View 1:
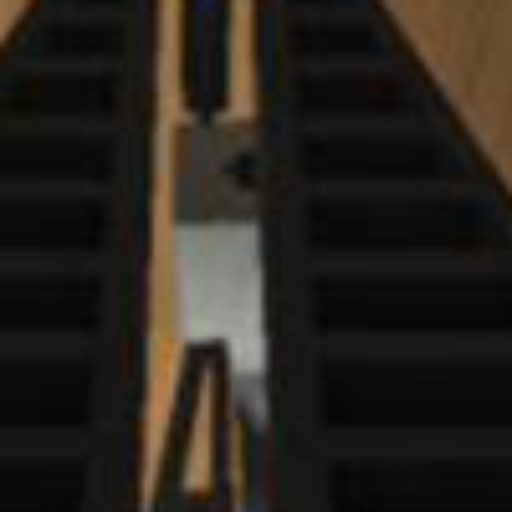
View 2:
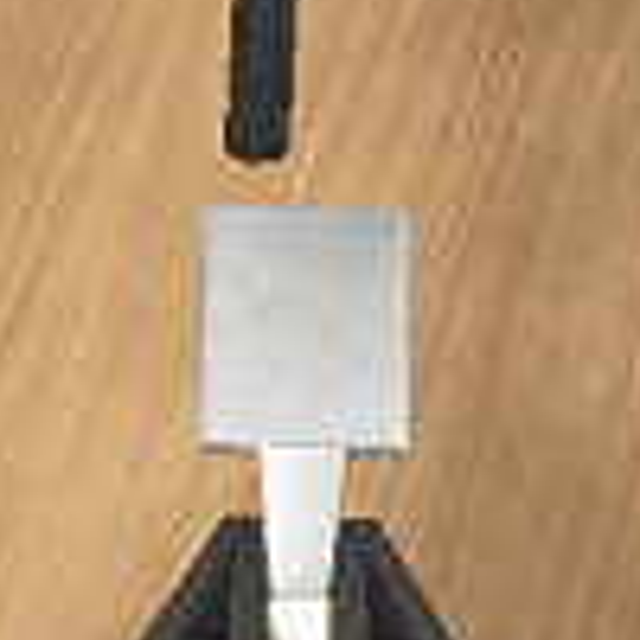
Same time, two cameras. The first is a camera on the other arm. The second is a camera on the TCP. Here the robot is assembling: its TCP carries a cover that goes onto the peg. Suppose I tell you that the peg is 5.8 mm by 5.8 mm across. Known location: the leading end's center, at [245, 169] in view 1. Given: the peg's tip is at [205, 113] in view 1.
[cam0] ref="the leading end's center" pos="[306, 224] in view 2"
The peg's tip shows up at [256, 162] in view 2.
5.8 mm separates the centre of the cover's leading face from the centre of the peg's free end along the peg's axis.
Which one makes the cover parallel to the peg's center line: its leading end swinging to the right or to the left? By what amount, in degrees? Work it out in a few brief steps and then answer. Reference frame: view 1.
Leading end at [245, 169]
50 mm back along its center line: [254, 435]
If it were straight, that would be at [240, 437]
The difference has a component of 13.9 px to the right
At about 7.5 px/mm, that's 13.9 / 7.5 = 1.9 mm
Its tail end leans asin(1.9 / 50) = 2° that way, so its leading end points to the left
Answer: right, 2 deg

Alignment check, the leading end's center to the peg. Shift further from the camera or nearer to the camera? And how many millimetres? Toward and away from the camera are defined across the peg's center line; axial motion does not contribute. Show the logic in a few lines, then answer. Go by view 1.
View 1: leading end at [245, 169], peg at [205, 113]
View 2: leading end at [306, 224], peg at [256, 162]
Let g be the gap along the axis, d the offset away from view 1's camera, and s the offset to the right in view 1
s ≈ 4.7 mm
In view 1 it looks 6.4 mm out along the axis: 0.72 g - 0.69 d + 0.01 s = 6.4
In view 2 it looks 4.9 mm out along the axis: 0.98 g + 0.21 d - 0.01 s = 4.9
Solving: g = 5.7 mm, d = -3.2 mm
Answer: further, 3.2 mm
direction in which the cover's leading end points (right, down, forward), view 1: [-0.04, -0.82, -0.57]
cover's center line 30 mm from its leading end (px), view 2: [299, 576]
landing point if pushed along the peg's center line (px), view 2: [309, 157]
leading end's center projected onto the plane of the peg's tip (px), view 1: [246, 133]
